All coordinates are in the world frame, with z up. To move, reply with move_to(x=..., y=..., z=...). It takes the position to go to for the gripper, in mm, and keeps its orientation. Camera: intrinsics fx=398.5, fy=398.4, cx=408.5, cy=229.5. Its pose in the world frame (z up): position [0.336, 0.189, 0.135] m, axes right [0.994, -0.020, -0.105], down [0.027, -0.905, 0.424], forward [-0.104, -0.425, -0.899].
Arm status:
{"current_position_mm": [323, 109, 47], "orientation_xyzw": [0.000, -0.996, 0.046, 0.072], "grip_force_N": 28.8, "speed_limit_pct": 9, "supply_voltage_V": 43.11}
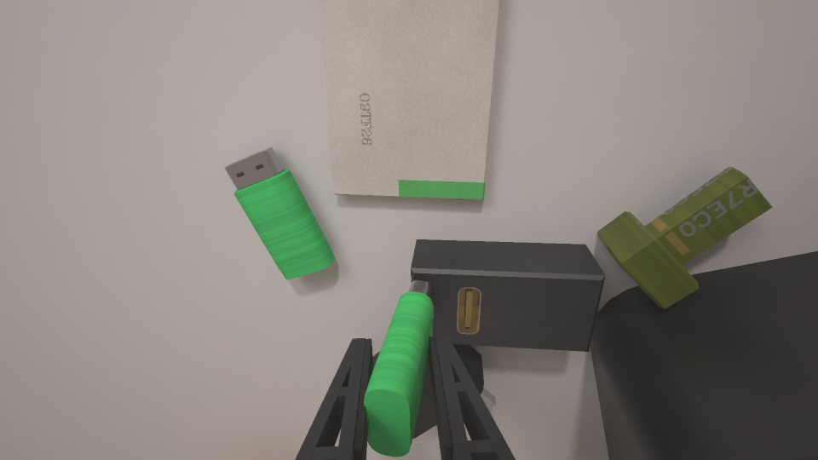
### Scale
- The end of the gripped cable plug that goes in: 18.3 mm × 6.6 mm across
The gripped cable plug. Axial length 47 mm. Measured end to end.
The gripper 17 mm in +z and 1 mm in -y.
move_to(x=323, y=108, z=64)
